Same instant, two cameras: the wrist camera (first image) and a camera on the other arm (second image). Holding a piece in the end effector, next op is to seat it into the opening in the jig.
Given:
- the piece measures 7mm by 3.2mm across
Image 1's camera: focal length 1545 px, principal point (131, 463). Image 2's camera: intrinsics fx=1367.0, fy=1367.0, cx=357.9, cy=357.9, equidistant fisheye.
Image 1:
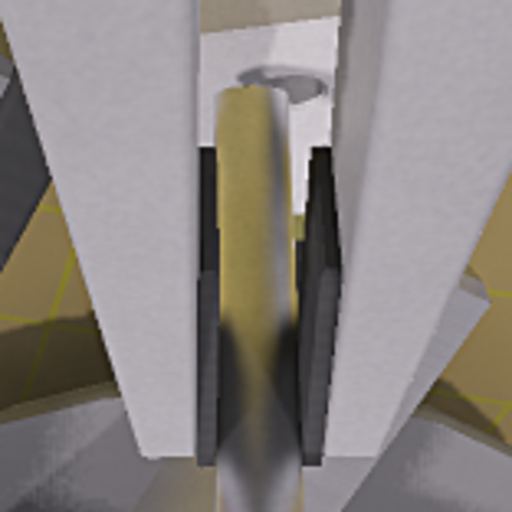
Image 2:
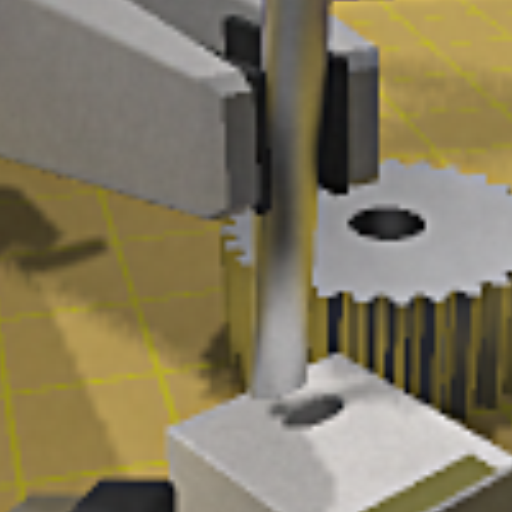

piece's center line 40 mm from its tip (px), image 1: (259, 479)
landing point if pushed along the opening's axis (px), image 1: (250, 75)
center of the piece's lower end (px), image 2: (277, 389)
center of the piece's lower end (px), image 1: (251, 94)
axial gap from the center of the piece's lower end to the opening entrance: 2.5 mm

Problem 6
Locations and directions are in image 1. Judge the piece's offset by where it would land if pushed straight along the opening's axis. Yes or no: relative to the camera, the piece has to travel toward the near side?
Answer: No

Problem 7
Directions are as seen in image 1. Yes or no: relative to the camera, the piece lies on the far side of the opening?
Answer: No

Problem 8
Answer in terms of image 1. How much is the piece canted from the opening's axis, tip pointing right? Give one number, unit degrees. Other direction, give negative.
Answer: 0
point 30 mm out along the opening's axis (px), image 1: (294, 344)
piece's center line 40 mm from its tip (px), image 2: (295, 45)
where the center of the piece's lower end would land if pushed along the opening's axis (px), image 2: (277, 409)
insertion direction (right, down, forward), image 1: [0.02, -0.84, 0.55]
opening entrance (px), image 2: (313, 411)
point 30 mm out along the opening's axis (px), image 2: (313, 154)

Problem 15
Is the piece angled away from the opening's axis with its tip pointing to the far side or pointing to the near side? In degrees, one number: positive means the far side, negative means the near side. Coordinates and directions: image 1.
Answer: -6

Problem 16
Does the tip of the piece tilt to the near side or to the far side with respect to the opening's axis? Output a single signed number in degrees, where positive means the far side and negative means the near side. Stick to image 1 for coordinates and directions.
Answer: -6

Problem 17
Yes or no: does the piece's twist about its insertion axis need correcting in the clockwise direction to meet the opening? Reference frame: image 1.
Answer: No
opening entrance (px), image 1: (283, 94)

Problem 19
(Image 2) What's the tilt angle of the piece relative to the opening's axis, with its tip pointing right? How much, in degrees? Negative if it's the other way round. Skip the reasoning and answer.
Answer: -3

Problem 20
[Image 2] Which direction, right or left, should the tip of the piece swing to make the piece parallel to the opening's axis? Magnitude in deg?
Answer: right, 3°
